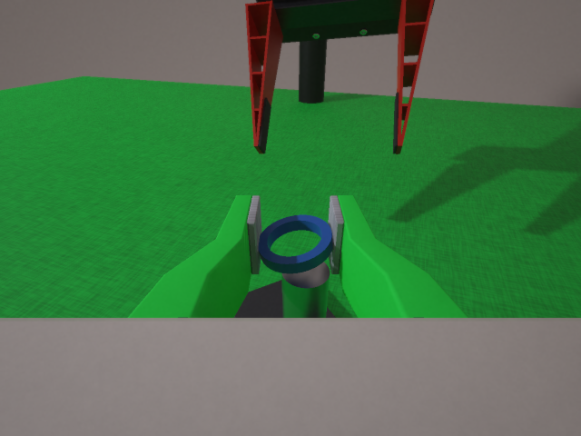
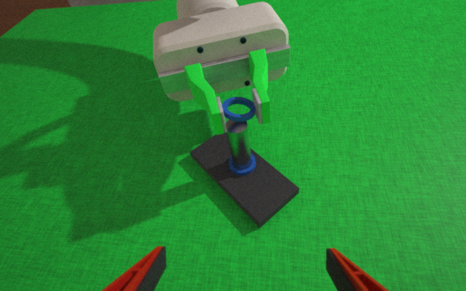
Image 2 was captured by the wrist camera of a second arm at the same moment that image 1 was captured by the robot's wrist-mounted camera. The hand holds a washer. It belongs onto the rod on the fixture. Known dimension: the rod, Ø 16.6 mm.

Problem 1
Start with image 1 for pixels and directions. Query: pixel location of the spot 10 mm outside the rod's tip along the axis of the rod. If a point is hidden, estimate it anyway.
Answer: (306, 247)
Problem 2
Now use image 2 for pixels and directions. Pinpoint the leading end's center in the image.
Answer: (238, 111)
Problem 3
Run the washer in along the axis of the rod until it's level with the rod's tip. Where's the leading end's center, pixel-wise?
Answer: (240, 122)
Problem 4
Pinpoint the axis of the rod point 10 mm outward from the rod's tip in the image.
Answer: (234, 115)
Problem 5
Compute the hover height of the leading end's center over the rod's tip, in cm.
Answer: 1.14 cm
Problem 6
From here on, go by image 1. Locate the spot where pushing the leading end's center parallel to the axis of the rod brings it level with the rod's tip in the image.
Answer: (296, 274)
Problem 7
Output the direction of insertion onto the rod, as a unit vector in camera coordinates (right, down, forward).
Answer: [0.00, 0.85, 0.53]
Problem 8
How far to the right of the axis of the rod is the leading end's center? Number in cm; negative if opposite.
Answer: -0.33
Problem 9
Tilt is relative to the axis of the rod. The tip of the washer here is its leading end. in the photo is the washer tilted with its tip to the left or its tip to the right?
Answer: right
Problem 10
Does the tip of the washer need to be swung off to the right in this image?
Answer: No.
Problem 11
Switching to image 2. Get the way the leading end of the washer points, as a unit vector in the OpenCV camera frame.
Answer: [-0.05, 0.71, 0.70]
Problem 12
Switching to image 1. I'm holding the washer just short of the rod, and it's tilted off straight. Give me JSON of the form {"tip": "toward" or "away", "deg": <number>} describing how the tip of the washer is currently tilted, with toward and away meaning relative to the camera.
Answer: {"tip": "away", "deg": 4}
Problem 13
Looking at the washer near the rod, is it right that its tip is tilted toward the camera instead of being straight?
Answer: No
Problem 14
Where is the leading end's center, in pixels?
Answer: (296, 247)
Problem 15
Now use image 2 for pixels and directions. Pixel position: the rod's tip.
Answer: (236, 124)
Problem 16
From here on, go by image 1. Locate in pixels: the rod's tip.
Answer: (305, 271)
